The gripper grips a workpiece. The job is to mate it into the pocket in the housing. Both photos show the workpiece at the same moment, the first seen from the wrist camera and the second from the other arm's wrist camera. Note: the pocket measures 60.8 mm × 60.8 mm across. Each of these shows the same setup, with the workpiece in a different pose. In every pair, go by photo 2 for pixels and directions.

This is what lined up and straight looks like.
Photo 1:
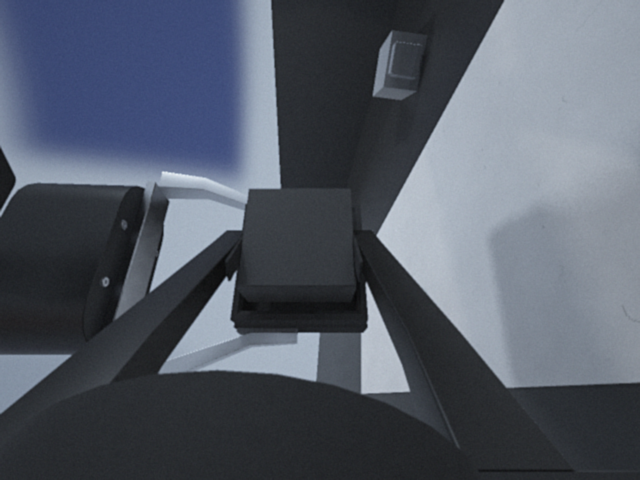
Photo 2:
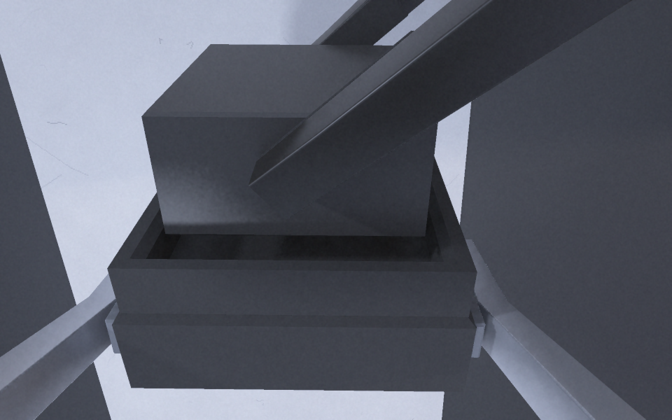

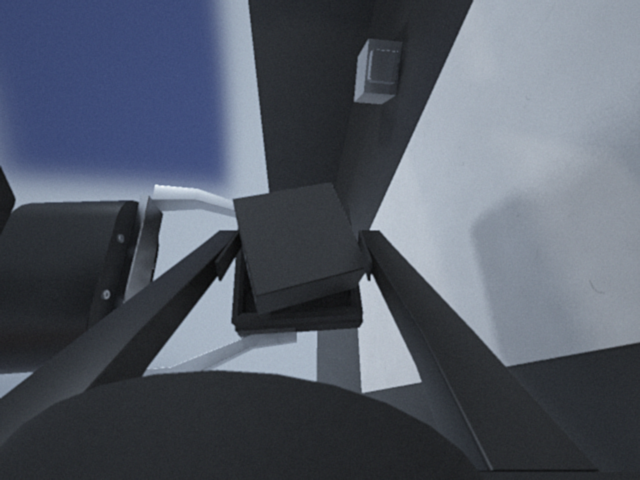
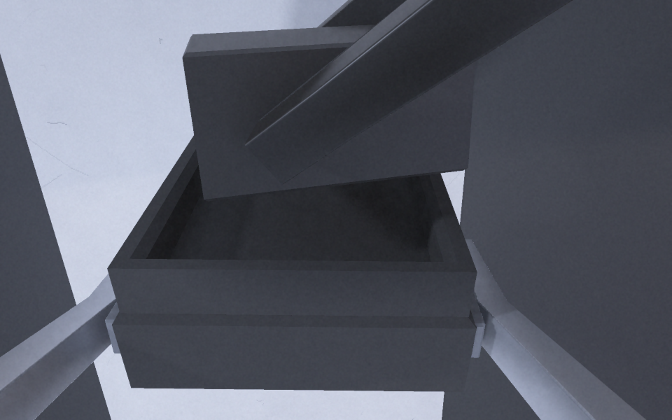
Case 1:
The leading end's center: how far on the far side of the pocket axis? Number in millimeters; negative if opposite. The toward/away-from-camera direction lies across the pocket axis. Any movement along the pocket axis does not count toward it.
0.0

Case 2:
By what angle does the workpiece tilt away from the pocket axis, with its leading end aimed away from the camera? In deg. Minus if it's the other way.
-8.2

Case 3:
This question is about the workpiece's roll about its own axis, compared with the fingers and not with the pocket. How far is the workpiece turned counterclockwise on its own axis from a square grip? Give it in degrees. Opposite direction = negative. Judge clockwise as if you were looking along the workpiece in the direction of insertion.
18.5
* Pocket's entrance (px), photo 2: (303, 183)

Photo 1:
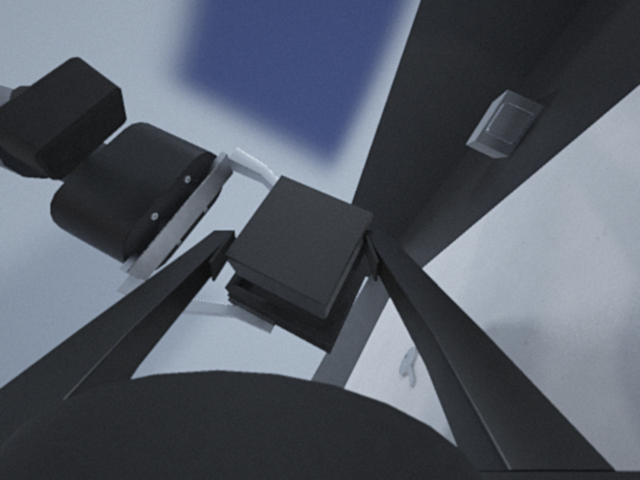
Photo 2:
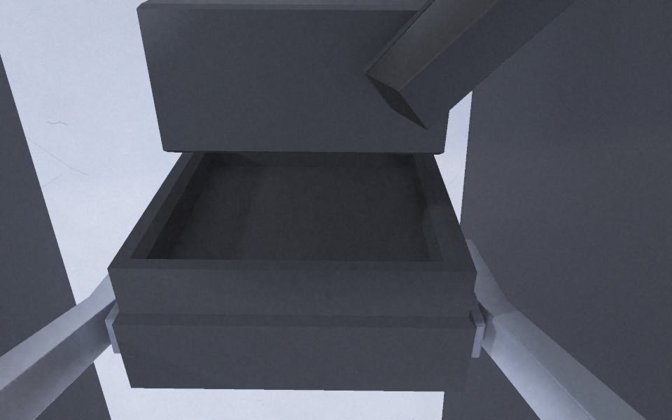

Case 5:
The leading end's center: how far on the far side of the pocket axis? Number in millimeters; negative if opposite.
1.4

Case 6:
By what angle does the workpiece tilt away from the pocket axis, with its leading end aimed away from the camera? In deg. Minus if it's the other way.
0.0

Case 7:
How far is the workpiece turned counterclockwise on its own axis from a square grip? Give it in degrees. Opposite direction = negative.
-27.0
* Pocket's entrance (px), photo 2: (303, 183)
